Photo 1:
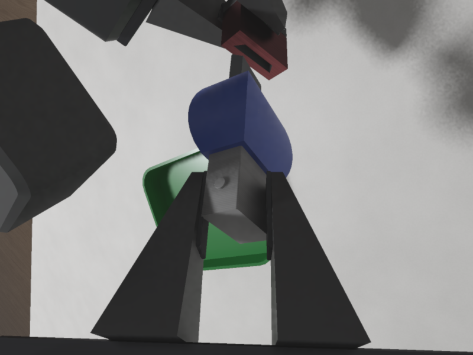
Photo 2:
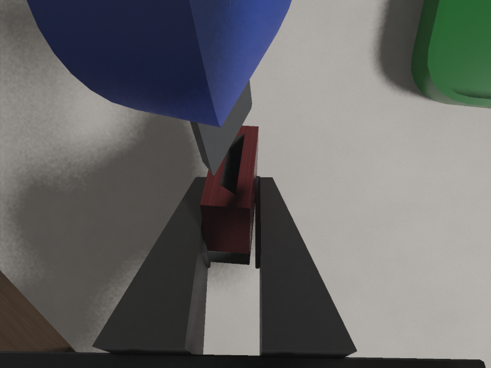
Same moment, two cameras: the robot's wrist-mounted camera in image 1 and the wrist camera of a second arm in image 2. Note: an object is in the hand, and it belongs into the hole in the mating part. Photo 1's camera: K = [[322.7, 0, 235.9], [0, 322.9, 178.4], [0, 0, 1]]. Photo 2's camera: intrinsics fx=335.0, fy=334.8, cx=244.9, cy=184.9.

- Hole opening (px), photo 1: (255, 57)
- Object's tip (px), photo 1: (248, 72)
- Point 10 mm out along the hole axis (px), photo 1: (255, 74)
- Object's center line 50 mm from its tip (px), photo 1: (242, 165)
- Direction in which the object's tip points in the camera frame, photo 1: [0.06, -0.85, 0.52]
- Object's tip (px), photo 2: (227, 138)
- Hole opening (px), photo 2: (232, 161)
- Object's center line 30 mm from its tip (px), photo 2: (201, 12)
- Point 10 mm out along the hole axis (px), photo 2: (231, 131)
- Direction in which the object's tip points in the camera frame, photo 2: [0.10, 0.59, 0.80]
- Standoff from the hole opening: 11.9 mm
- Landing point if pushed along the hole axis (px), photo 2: (229, 173)
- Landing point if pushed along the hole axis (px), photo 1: (249, 51)

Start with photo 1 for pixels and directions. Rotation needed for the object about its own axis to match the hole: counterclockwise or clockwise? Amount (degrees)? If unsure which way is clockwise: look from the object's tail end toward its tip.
Counterclockwise, 17°

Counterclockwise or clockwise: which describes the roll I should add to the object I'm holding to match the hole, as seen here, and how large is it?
Counterclockwise, 17°.

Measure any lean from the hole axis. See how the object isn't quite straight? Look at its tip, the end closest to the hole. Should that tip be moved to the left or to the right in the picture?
Left

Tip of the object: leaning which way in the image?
Right

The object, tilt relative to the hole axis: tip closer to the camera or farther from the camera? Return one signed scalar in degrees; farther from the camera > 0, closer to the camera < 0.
9

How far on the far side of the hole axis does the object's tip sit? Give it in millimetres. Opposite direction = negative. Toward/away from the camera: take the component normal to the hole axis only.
-3.9

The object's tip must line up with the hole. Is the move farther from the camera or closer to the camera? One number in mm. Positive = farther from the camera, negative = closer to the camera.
3.9

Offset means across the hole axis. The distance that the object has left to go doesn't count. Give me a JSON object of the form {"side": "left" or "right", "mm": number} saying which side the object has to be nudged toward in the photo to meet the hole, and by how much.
{"side": "right", "mm": 3.2}

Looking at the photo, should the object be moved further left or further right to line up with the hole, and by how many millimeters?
Further right, 3.2 mm

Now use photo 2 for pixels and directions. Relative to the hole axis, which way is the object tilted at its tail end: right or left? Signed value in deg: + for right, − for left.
-6

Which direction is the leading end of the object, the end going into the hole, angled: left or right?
right
